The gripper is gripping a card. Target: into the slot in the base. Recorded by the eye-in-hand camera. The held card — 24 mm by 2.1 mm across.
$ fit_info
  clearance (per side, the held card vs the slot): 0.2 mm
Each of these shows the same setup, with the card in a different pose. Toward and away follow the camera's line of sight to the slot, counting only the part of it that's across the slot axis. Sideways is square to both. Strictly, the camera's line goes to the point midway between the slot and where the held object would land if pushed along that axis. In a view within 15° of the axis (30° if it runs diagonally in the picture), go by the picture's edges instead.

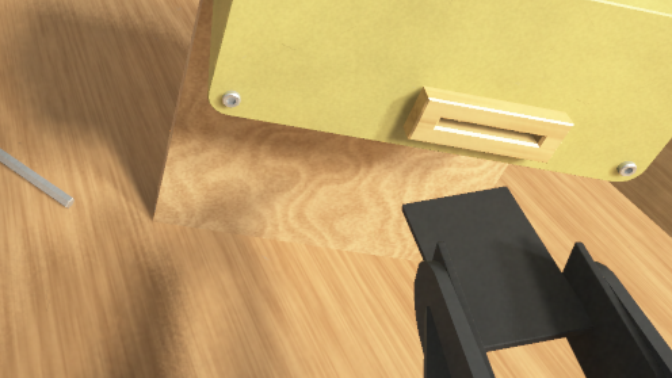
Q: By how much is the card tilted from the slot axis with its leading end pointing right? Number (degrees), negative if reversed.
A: -5

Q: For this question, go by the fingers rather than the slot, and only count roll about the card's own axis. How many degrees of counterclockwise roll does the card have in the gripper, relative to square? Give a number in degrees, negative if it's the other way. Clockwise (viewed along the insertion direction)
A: 7

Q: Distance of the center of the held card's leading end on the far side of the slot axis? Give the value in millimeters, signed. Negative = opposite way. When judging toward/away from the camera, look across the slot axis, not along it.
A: 8

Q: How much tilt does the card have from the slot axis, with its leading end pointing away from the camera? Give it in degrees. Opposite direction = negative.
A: -5

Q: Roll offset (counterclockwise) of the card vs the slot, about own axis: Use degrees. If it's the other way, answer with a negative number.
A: 19

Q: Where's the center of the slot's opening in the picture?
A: (490, 132)

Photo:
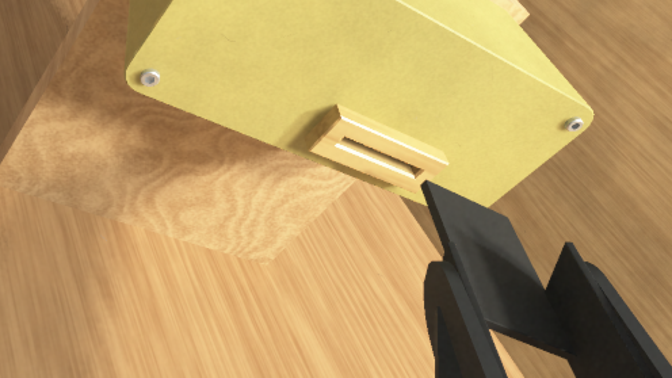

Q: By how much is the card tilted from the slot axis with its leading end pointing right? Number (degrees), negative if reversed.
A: 3

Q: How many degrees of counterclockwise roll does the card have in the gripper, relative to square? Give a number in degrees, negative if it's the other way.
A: -30

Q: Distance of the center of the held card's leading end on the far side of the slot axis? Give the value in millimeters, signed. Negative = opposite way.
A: 11

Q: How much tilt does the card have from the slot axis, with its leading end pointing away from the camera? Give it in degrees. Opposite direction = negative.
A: 6

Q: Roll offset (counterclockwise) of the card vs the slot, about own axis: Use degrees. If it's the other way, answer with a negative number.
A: 3

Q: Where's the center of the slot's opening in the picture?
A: (381, 158)

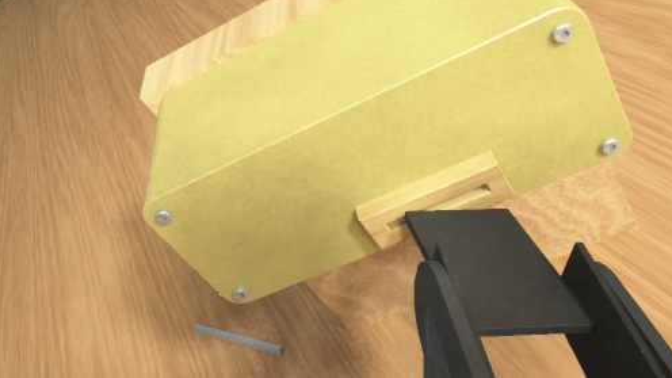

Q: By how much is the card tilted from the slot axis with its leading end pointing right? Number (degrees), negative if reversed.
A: -8

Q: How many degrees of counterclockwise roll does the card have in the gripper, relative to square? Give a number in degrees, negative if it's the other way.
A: -1

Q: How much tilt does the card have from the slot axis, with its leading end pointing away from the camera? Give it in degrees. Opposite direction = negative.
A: 8

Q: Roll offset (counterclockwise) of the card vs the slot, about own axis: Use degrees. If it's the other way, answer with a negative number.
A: -34

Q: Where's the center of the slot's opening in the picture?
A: (436, 209)

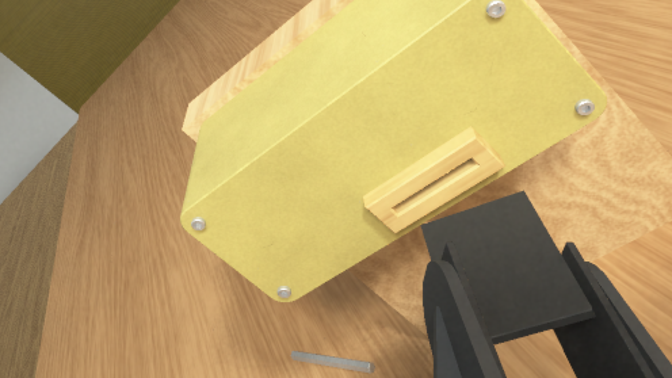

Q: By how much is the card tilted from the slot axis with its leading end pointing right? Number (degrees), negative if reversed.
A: -1

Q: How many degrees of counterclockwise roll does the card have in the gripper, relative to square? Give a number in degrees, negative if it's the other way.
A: 28

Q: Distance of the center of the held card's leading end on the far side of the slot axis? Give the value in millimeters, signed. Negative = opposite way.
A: -3

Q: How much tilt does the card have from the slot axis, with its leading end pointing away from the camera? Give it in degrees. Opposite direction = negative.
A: 4

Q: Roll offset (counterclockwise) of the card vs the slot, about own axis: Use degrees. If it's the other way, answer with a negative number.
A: -17

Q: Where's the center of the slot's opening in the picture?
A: (433, 188)
